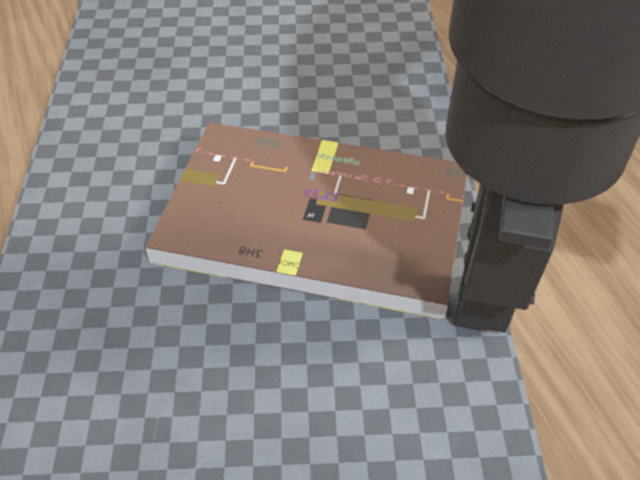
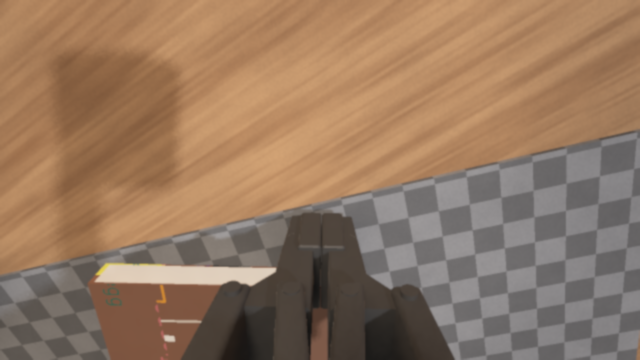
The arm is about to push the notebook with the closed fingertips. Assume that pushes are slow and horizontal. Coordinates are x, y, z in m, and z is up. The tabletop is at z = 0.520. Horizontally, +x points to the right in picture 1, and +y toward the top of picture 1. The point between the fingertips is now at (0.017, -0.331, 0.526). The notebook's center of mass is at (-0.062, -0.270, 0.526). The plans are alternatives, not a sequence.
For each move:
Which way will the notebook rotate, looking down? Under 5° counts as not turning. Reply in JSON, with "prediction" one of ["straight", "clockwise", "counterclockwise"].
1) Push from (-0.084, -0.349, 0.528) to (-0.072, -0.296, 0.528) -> {"prediction": "straight"}
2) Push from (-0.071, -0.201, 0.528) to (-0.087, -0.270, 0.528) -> {"prediction": "counterclockwise"}
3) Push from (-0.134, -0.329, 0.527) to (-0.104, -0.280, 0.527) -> {"prediction": "clockwise"}
